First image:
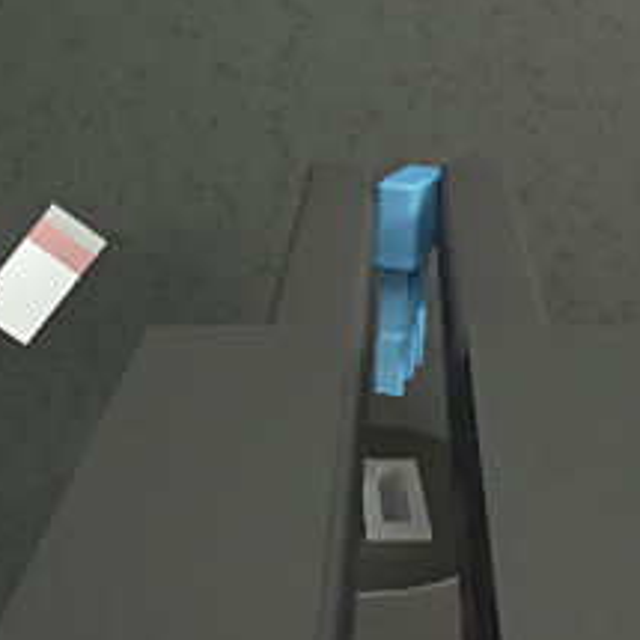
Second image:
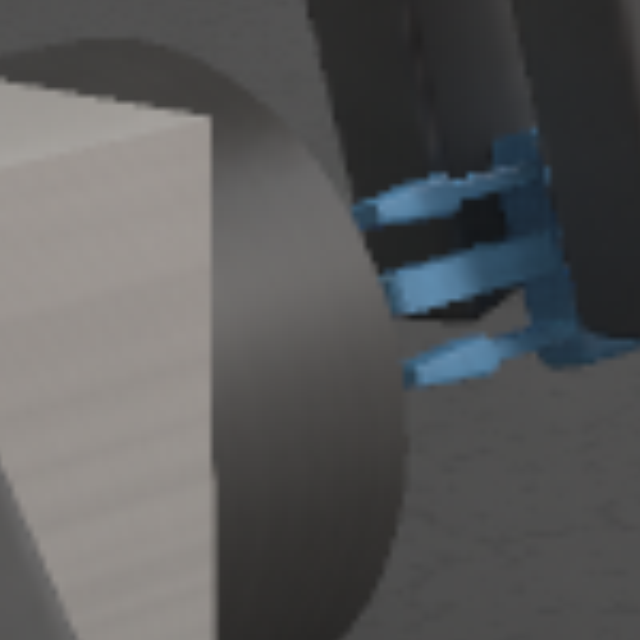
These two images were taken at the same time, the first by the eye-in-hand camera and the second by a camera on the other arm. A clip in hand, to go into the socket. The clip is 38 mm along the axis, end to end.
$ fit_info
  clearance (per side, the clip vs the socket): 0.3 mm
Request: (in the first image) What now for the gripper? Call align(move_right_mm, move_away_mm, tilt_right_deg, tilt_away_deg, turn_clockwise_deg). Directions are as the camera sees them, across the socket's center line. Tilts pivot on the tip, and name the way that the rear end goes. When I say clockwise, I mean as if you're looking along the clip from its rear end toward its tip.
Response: align(0.1, 0.0, 0, 0, -19)
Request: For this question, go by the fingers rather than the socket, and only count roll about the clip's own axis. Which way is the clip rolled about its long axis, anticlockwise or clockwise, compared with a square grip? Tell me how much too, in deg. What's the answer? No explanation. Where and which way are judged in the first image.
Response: 13.0 degrees clockwise
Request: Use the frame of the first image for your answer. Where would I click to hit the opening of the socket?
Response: [392, 492]
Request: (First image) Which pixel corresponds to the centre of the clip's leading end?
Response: [399, 375]
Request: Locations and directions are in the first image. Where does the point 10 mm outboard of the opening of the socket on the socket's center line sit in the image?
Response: [395, 442]
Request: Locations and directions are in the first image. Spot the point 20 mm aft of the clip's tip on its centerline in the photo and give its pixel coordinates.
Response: [406, 271]
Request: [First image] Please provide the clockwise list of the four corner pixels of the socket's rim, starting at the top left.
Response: [375, 466], [401, 466], [412, 522], [382, 521]
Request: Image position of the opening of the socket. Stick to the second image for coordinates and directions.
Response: [205, 350]
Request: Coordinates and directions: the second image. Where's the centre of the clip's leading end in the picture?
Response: [380, 298]
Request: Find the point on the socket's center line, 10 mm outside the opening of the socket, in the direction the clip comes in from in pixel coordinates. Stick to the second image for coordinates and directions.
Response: [282, 327]
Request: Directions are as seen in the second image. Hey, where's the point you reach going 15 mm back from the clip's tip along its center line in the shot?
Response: [486, 267]
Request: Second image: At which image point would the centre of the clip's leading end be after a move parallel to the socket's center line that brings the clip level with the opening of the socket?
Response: [204, 350]
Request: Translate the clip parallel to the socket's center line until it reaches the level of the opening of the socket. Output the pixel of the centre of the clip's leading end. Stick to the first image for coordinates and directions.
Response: [392, 492]
